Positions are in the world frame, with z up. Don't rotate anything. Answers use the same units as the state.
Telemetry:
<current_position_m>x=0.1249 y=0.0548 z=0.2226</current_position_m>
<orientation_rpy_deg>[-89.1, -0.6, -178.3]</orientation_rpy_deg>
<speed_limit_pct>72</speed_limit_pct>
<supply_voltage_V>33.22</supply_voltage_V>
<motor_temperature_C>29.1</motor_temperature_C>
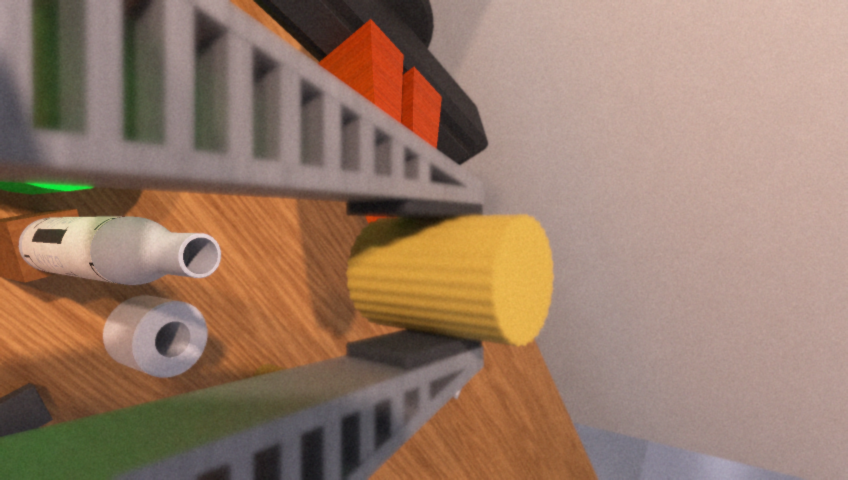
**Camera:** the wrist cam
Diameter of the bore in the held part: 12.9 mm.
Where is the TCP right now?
x=0.1249 y=0.0548 z=0.2226
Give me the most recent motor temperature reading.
29.1 C
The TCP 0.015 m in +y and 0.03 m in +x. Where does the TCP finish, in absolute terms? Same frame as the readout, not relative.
x=0.1549 y=0.0698 z=0.2226
